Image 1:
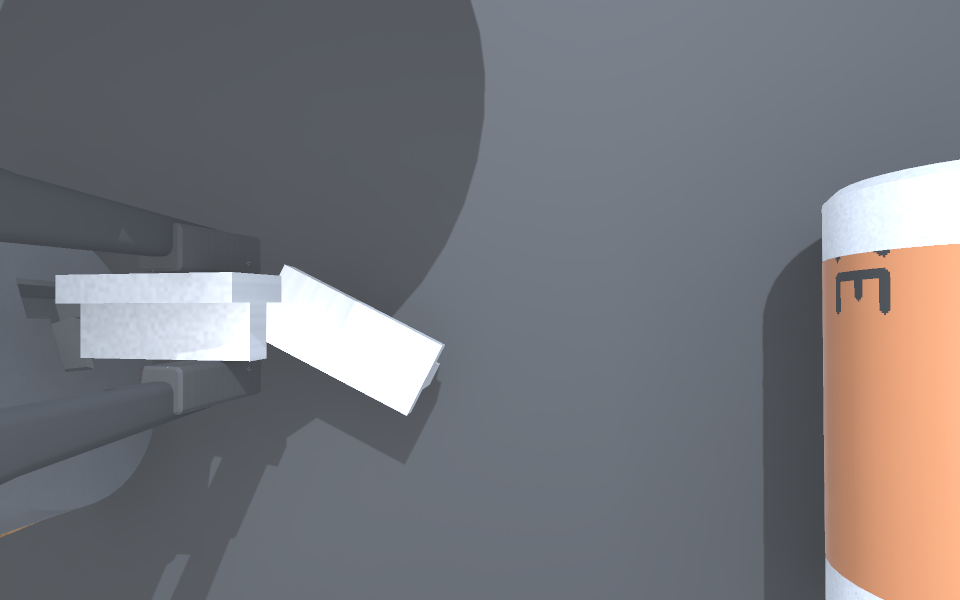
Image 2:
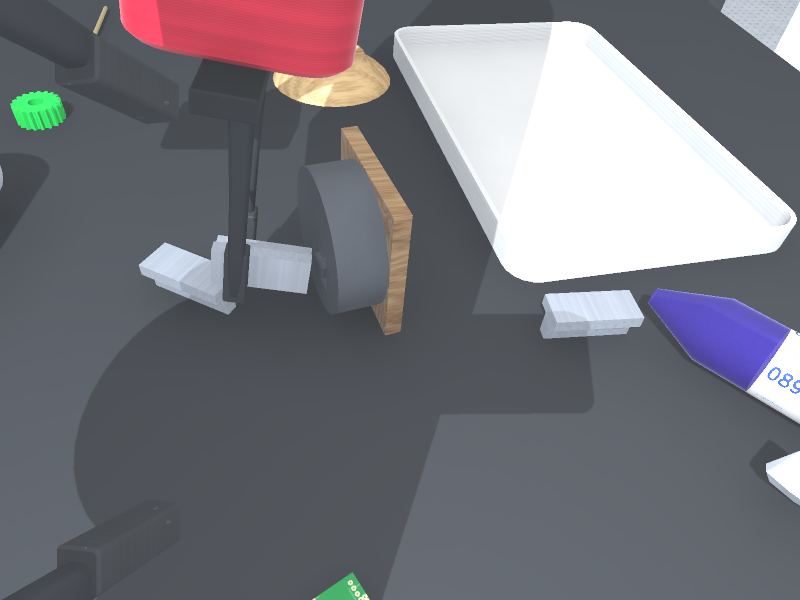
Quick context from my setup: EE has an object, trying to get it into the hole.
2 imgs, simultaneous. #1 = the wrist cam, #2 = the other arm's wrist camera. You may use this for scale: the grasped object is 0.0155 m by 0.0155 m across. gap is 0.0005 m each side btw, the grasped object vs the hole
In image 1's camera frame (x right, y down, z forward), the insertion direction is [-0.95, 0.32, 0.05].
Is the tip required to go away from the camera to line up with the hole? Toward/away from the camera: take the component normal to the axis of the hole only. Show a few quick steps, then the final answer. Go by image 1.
Image 1: tip at x=91, y=316, hole at x=67, y=325
Image 2: tip at x=310, y=265, hole at x=319, y=260
Let g be the gap along the axis, d the offset away from image 1's camera, and s the offset downward in image 1
s ≈ -0.1 mm
In image 1 it looks 4.3 mm out along the axis: 0.81 g + 0.58 d = 4.3
In image 2 it looks 1.5 mm across the axis (down is positive): 0.87 d - 0.49 s = 1.5
Solving: g = 4.1 mm, d = 1.7 mm
So: No
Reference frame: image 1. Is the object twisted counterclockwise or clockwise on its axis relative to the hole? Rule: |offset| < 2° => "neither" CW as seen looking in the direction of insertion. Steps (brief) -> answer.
Across its tip, its midline runs from x=91, y=276 to x=92, y=356
Matched to the hole, that would run from x=92, y=276 to x=91, y=356
So it's rolled about 1° counterclockwise
So: neither
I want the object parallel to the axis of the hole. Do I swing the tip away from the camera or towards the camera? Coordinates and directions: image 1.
Towards
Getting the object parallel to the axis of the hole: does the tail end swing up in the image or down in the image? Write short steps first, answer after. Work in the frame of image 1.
Tip at x=91, y=316
30 mm back along its center line: x=229, y=316
If it were straight, that would be at x=235, y=266
The difference has a component of 44.4 px down in the image
At about 5.42 px/mm, that's 44.4 / 5.42 = 8.2 mm
Its tail end leans asin(8.2 / 30) = 16° that way, so its tip points up in the image
So: Up
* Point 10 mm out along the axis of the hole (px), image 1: x=115, y=309
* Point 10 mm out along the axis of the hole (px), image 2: x=294, y=265
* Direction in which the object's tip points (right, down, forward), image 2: [0.97, 0.13, 0.18]
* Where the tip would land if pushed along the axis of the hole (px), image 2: x=320, y=263
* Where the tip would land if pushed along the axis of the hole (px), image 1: x=72, y=323
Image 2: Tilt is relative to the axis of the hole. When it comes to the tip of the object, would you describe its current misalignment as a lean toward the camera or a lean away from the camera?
Toward
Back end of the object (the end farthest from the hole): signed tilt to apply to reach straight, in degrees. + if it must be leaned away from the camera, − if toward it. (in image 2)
-8°
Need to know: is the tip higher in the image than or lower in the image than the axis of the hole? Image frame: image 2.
Lower
